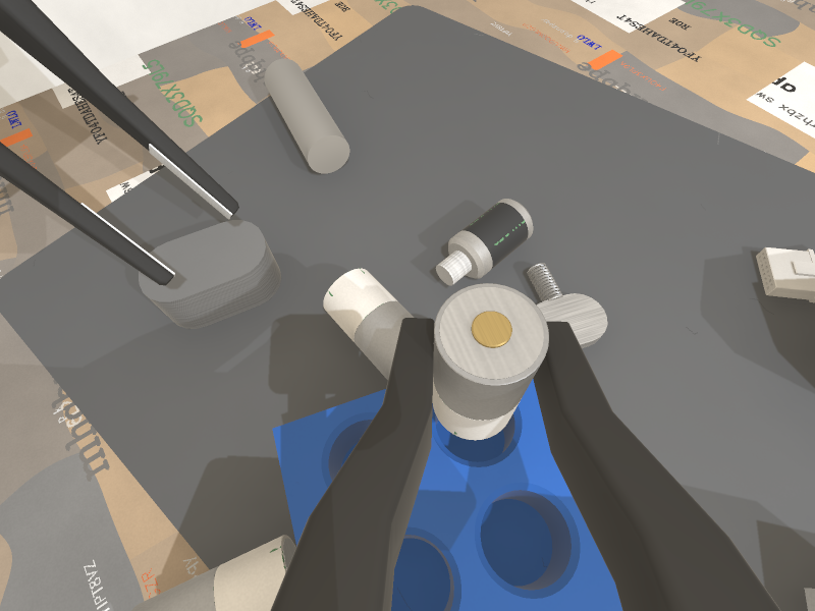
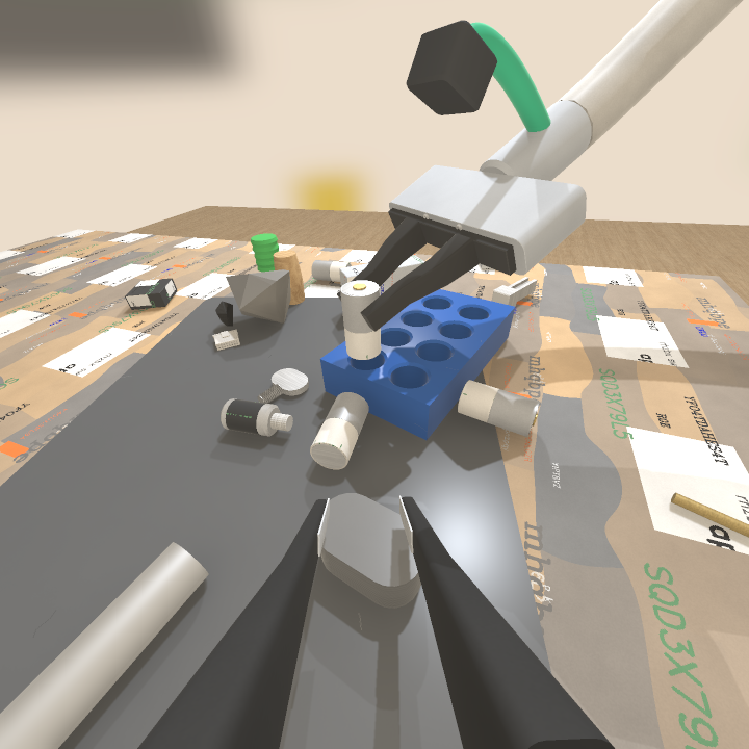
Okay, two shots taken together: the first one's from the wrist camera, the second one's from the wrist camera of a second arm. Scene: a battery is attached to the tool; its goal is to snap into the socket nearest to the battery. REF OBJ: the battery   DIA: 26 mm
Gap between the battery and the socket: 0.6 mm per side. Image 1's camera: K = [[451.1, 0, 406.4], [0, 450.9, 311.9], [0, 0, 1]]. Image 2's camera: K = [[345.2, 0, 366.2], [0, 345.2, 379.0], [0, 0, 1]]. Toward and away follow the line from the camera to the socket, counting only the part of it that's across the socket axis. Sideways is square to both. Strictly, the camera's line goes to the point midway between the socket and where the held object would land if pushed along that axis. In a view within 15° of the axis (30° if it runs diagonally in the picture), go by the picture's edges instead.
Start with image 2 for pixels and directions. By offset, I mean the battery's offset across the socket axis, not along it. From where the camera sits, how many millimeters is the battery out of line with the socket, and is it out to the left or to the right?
2.3 mm, to the left
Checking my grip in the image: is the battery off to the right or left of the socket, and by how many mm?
Left, 2.3 mm
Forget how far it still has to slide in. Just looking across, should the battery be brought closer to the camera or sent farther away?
farther away
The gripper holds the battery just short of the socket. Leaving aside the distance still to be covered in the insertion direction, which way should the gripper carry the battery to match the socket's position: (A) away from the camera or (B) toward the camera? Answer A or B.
A
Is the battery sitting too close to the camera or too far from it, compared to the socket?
Too close
